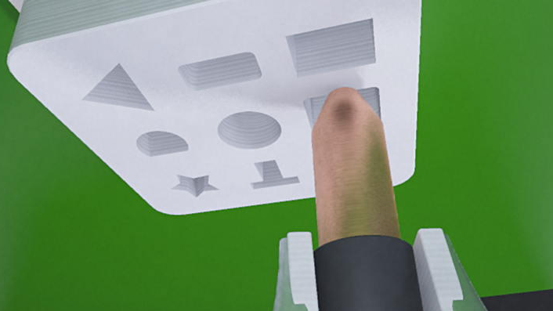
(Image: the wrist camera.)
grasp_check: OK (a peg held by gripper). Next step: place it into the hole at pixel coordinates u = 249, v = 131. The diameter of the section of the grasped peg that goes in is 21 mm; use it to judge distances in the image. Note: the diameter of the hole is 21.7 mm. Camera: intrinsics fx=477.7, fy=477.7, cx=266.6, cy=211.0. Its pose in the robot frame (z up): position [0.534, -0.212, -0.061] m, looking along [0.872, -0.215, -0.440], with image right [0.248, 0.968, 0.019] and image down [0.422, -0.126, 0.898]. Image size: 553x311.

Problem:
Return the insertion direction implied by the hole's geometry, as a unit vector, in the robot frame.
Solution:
[0.00, 0.00, -1.00]
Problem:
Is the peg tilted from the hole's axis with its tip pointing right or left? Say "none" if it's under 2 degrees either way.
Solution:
none
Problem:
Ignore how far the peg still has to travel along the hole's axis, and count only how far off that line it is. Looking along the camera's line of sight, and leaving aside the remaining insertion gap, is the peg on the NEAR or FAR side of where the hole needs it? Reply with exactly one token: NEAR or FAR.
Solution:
NEAR
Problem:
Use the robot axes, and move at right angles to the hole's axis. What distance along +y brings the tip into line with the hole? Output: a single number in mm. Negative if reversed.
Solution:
-32.5
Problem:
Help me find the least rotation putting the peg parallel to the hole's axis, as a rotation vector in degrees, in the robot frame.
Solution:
[0, 0, 0]
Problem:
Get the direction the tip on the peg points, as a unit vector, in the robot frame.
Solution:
[0.00, 0.00, -1.00]
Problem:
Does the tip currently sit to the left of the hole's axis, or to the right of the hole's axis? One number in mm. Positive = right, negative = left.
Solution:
+30.3
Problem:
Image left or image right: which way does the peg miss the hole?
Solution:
Image right
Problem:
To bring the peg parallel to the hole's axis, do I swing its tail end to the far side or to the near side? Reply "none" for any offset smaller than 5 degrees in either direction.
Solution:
none
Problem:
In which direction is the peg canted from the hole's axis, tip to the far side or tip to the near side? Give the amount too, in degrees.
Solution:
0.0 degrees
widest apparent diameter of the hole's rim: 64 px
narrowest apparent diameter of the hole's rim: 38 px
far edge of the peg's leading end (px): (342, 108)
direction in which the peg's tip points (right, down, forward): [-0.02, -0.90, 0.44]
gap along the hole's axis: 1.4 mm
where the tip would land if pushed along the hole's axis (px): (342, 94)
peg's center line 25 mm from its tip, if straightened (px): (351, 169)
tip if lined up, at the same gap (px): (249, 134)
